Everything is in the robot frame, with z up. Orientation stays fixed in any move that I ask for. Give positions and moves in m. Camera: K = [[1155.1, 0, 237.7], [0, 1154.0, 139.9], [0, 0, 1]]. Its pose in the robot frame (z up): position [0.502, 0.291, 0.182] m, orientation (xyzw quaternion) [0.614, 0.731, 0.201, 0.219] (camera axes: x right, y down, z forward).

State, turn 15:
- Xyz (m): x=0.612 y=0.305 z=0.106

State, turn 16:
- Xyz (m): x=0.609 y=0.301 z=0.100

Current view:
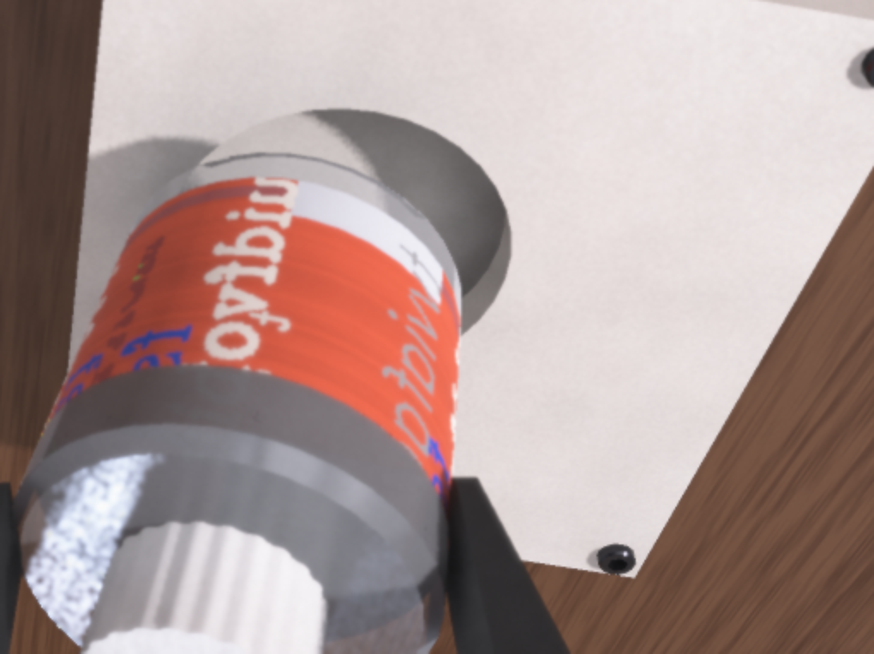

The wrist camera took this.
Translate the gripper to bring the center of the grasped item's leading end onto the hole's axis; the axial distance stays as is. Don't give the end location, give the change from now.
x=0.003 y=0.007 z=0.000
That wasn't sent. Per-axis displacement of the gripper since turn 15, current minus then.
x=-0.003 y=-0.004 z=-0.006
